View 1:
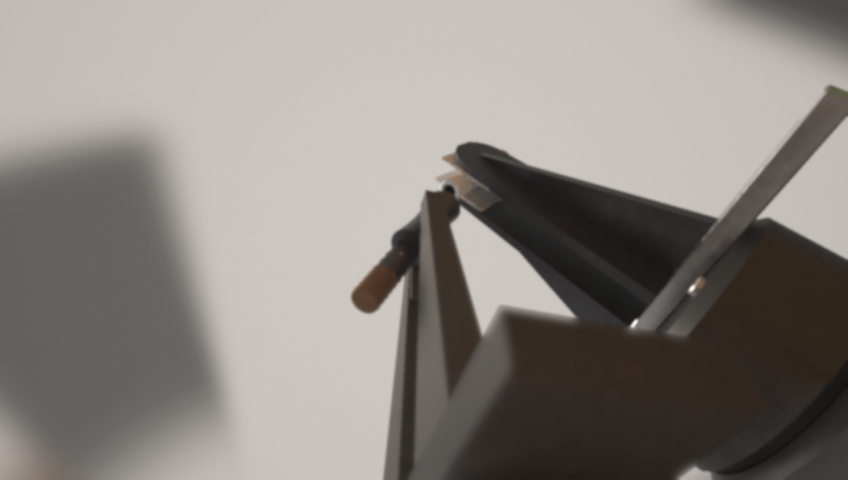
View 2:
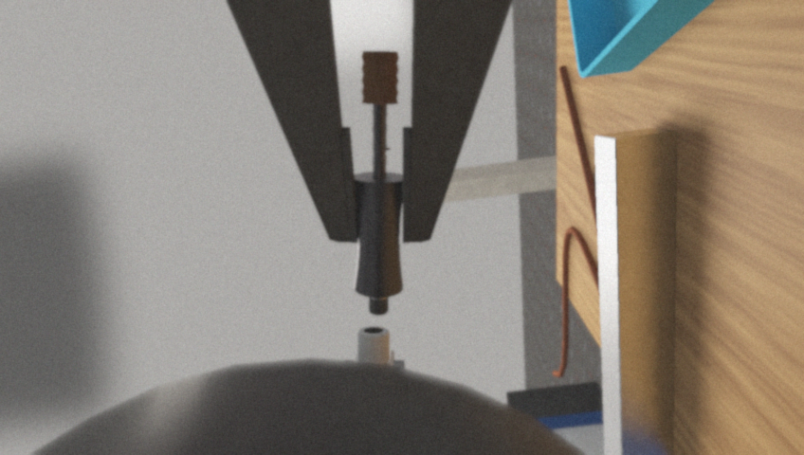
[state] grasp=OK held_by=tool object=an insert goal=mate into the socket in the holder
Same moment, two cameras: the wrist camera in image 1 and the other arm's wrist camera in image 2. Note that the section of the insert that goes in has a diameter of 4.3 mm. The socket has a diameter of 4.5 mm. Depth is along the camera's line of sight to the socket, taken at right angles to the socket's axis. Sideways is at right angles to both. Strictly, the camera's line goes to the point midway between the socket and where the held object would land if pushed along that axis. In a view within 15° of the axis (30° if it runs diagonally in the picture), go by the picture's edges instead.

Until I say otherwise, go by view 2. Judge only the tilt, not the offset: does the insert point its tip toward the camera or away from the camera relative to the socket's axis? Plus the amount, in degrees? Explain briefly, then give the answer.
If it were straight, the insert would be seen about 74° from end-on
It's seen about 62° from end-on
Its rear end leans 74 - 62 = 12° toward the camera, so its tip points away from the camera
Answer: away, 12°
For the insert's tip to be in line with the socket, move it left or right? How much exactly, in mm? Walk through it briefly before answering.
Tip at (378, 311), socket at (373, 330)
Gap along the axis ≈ 5.5 mm
Pushed straight in, it lands at (378, 335)
Its miss has a component of 5.3 px right
Scale that way ≈ 4.5 px/mm
Offset = 5.3 / 4.5 = 1.2 mm
Answer: left, 1.2 mm
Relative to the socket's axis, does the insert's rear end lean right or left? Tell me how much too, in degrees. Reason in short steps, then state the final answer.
Tip at (378, 311)
50 mm back along its center line: (380, 69)
If it were straight, that would be at (377, 75)
The difference has a component of 2.4 px right
At about 5.09 px/mm, that's 2.4 / 5.09 = 0.5 mm
Its rear end leans asin(0.5 / 50) = 1° that way, so its tip points left
Answer: right, 1°
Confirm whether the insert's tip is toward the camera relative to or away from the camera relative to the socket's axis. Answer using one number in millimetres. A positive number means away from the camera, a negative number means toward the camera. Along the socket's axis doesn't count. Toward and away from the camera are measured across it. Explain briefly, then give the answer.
View 2: tip at (378, 311), socket at (373, 330)
View 1: tip at (450, 198), socket at (449, 191)
Let g be the gap along the axis, d the offset away from view 2's camera, and s the offset to the right in view 2
s ≈ 1.2 mm
In view 2 it looks 4.1 mm out along the axis: 0.95 g + 0.31 d = 4.1
In view 1 it looks 2.2 mm across the axis (down is positive): -0.8 d - 0.6 s = 2.2
Solving: g = 5.5 mm, d = -3.6 mm
Answer: -3.6
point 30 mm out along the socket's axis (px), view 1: (390, 226)
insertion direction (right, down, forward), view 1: [0.57, -0.40, 0.72]
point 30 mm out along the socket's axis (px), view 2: (372, 197)
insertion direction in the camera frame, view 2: [0.00, 0.99, 0.10]
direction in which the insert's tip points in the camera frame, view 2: [-0.02, 0.95, 0.31]
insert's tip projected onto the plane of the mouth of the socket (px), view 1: (459, 193)
